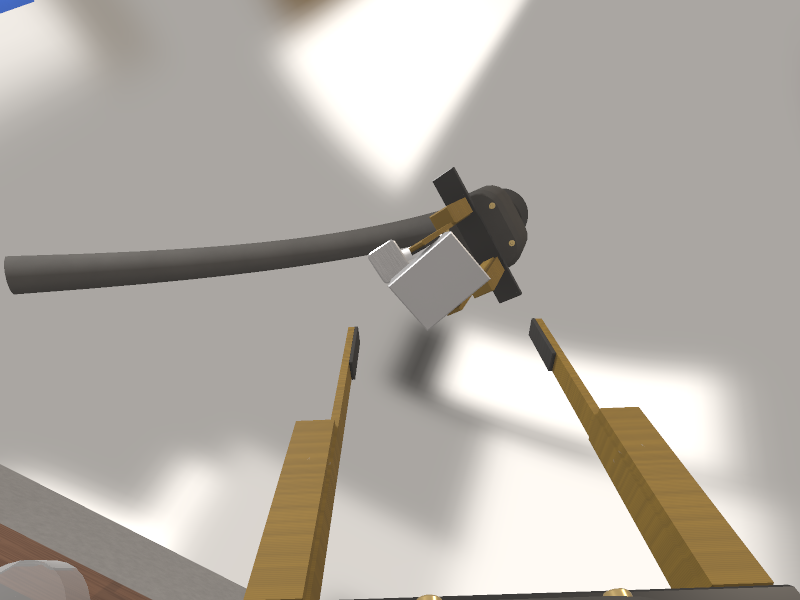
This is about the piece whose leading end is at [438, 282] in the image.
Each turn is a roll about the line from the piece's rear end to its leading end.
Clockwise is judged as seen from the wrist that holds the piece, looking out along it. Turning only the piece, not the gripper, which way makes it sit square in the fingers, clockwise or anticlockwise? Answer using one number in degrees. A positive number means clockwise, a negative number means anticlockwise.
-11
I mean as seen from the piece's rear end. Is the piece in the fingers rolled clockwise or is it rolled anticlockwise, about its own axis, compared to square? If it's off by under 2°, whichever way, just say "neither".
Clockwise
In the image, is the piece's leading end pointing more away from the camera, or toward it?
Toward
